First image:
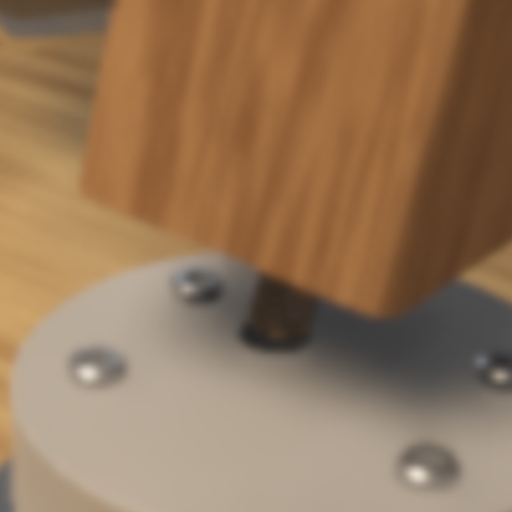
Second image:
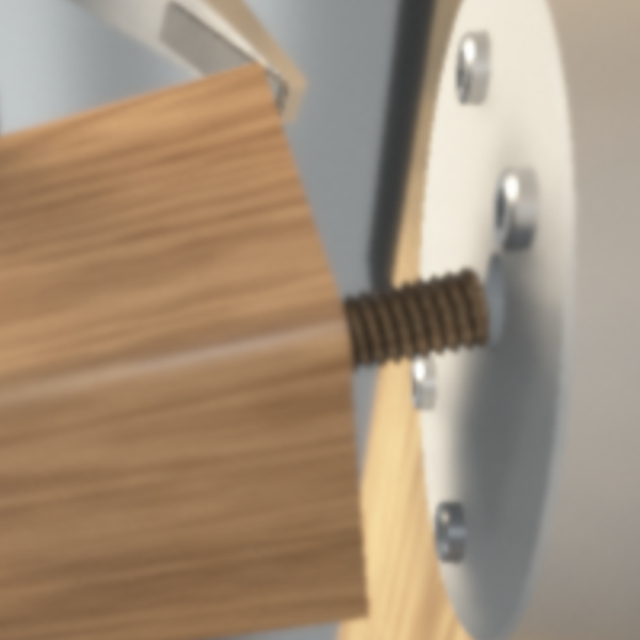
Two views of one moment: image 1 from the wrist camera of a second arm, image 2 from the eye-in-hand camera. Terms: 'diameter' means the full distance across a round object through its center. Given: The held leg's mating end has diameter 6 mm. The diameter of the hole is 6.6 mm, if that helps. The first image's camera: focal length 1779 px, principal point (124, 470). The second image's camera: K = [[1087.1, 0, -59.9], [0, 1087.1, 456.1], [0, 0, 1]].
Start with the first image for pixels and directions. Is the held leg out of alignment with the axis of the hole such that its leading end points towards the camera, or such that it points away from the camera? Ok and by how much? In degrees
4° towards
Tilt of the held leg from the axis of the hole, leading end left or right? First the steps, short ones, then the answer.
Leading end at (278, 325)
20 mm back along its center line: (330, 114)
If it were straight, that would be at (290, 115)
The difference has a component of 40.0 px right
At about 11.9 px/mm, that's 40.0 / 11.9 = 3.4 mm
Its rear end leans asin(3.4 / 20) = 10° that way, so its leading end points left
So: Left
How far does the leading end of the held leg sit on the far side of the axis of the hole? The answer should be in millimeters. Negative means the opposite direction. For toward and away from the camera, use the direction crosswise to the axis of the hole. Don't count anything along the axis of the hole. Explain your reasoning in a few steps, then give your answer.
The first image: leading end at (278, 325), hole at (275, 334)
The second image: leading end at (478, 306), hole at (492, 302)
Let g be the gap along the axis, d the offset away from the first image's camera, and s the offset to the right in the first image
s ≈ 0.3 mm
In the first image it looks 0.9 mm out along the axis: 0.88 g + 0.48 d = 0.9
In the second image it looks 0.9 mm out along the axis: 0.98 g - 0.19 d + 0.05 s = 0.9
Solving: g = 0.9 mm, d = 0.2 mm
So: 0.2
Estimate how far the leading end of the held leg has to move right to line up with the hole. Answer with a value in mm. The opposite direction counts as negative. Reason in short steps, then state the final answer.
Leading end at (278, 325), hole at (275, 334)
Gap along the axis ≈ 0.9 mm
Pushed straight in, it lands at (278, 334)
Its miss has a component of 2.8 px right
Scale that way ≈ 11.09 px/mm
Offset = 2.8 / 11.09 = 0.3 mm
So: -0.3
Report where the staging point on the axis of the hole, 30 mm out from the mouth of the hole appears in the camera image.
(293, 10)
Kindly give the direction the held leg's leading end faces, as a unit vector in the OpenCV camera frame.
[-0.18, 0.85, 0.49]
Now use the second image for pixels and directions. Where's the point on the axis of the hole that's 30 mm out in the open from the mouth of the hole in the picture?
(66, 318)
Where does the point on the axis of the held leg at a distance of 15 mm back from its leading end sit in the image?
(259, 352)
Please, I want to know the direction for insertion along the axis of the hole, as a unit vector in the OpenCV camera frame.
[0.96, 0.00, -0.27]
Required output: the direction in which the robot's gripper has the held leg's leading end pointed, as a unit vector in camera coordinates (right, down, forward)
[0.95, -0.19, -0.25]
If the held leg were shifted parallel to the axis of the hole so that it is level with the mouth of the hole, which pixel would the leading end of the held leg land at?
(493, 306)
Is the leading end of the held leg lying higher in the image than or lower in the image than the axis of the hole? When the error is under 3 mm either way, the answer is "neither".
neither
